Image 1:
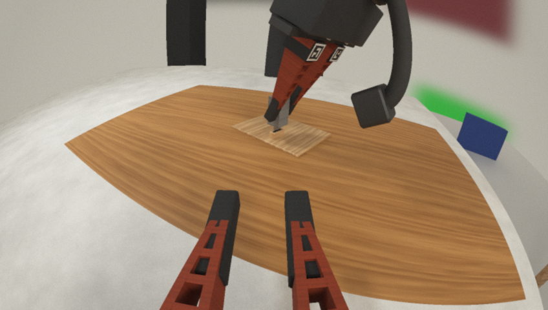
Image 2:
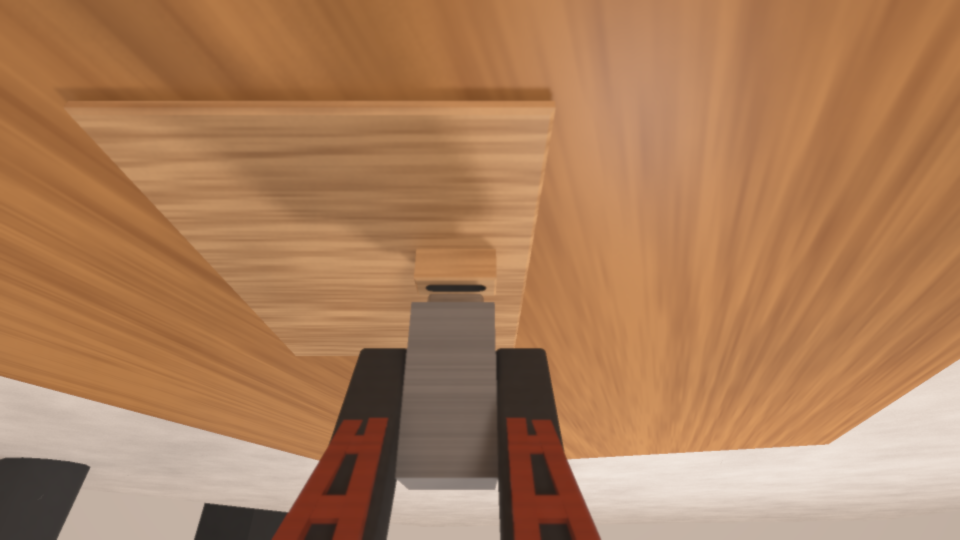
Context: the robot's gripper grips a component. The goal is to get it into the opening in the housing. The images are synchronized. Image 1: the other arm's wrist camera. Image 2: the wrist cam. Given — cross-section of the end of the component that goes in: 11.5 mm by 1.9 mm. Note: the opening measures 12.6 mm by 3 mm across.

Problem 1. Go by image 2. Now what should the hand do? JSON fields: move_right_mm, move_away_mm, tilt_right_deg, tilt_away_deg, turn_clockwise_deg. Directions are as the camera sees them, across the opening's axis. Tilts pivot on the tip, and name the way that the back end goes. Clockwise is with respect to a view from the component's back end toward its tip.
{"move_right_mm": 0.0, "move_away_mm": 0.0, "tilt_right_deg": 0, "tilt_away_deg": 0, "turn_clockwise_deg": 0}

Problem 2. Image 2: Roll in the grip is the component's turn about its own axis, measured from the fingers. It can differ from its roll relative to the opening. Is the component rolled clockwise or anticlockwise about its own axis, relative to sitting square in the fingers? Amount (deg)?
0 degrees

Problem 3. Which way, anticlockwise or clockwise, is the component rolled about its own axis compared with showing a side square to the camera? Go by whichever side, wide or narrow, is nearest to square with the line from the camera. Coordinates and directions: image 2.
Anticlockwise

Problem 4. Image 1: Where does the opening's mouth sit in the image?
[277, 130]

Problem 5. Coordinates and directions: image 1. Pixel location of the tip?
[277, 128]

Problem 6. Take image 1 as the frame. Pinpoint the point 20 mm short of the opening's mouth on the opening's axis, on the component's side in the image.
[278, 112]

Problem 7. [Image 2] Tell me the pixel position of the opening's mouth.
[456, 288]

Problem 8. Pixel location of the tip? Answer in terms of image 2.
[455, 296]

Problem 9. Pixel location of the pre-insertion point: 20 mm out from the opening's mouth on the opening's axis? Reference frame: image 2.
[452, 383]

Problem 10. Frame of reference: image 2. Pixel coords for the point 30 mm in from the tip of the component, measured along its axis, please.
[450, 452]

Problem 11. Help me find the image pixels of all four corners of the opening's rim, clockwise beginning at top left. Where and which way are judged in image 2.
[425, 284], [486, 284], [486, 291], [426, 291]

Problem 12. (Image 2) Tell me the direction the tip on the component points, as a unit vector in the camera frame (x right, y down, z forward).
[0.00, -0.85, 0.53]

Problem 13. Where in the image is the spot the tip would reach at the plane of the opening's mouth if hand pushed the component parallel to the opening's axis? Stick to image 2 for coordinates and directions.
[456, 288]

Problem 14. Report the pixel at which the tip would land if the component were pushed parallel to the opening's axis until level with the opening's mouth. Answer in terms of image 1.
[277, 130]
